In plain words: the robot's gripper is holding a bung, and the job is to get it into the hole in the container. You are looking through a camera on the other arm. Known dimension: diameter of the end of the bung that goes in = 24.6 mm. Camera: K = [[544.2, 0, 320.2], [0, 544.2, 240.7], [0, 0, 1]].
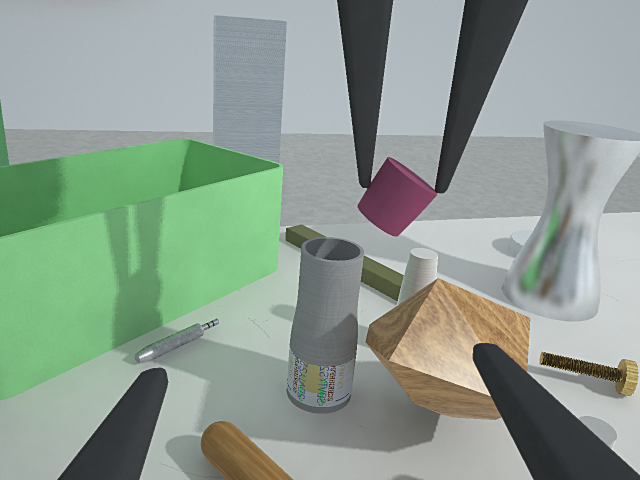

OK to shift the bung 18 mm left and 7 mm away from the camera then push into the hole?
No. Tilt the bung's top 30 deg left and 4 deg towards the camera, pivoting on its lower end. Then make that move, and push it straight in.

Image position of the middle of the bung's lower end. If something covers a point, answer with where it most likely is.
[377, 220]

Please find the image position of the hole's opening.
[332, 248]

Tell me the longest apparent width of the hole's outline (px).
55

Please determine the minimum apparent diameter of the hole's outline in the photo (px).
22

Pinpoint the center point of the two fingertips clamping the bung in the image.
[402, 189]

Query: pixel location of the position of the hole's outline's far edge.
[334, 238]

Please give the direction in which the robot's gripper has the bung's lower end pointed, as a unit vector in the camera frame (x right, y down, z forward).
[-0.57, 0.76, 0.31]

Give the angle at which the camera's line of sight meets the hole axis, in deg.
67

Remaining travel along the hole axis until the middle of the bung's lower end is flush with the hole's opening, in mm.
19 mm

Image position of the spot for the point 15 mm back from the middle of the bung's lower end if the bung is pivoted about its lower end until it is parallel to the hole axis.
[382, 187]

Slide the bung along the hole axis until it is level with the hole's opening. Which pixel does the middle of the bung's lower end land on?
[372, 260]
